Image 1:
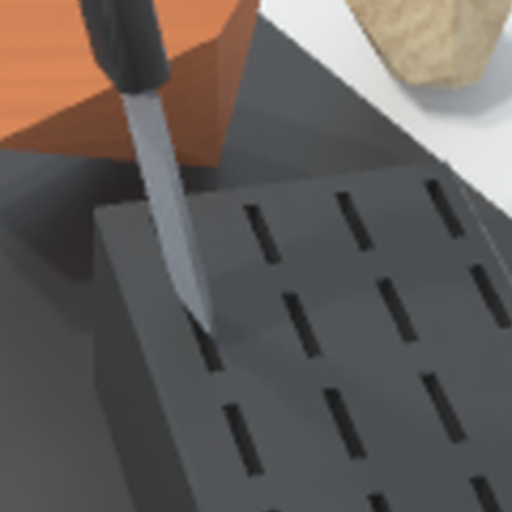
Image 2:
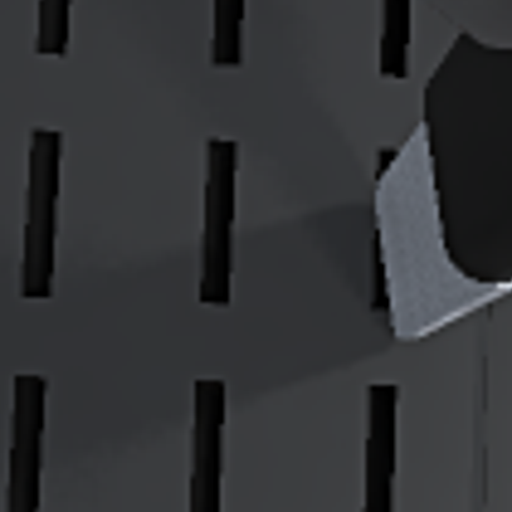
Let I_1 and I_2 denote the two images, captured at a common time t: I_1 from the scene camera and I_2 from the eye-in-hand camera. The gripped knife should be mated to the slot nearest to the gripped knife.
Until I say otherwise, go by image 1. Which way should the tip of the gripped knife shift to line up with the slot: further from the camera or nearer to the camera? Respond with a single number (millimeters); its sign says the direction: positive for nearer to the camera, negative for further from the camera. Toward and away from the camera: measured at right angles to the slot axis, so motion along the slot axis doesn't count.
5.0

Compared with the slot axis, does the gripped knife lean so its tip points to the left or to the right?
Right

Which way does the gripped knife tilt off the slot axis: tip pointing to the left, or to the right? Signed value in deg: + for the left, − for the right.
-13

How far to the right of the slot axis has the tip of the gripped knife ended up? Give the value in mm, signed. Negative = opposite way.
-1.7

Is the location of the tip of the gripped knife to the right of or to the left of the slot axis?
Left

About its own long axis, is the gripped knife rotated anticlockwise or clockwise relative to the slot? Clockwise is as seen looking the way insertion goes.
Anticlockwise

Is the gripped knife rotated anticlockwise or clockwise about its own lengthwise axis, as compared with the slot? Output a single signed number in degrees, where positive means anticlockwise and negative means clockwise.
10
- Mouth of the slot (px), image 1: (204, 338)
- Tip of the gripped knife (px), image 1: (196, 314)
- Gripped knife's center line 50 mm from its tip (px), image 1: (144, 113)
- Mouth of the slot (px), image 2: (388, 229)
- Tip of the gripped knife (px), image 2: (388, 268)
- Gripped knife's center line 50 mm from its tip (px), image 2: (470, 194)
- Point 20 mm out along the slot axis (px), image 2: (375, 187)
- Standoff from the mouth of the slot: 1.8 mm
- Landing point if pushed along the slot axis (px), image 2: (389, 271)
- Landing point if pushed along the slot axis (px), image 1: (196, 321)

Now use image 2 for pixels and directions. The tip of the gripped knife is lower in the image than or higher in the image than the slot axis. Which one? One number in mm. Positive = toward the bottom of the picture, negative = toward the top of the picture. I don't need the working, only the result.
5.3
